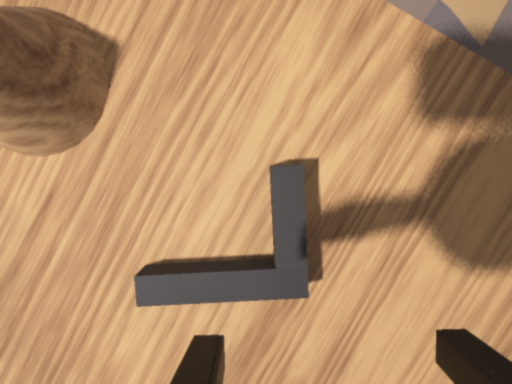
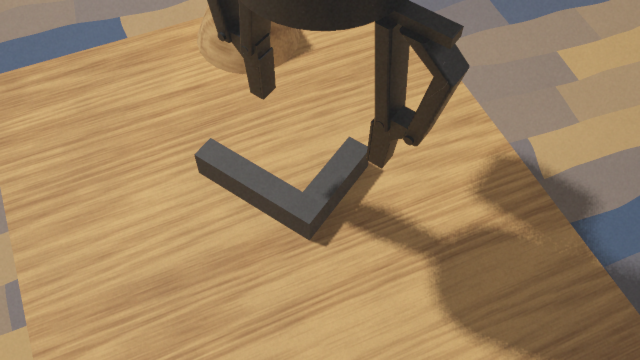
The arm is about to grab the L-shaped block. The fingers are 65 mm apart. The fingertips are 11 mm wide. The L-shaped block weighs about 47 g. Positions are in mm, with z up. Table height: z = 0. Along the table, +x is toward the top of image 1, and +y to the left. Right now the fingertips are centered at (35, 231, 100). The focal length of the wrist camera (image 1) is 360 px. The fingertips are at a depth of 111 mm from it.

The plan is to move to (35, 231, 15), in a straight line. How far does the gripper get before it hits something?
About 80 mm

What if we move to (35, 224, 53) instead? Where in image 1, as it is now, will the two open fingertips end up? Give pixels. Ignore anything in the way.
(248, 293) and (396, 290)

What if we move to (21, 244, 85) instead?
(189, 364) and (373, 360)

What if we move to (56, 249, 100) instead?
(164, 283) and (379, 277)
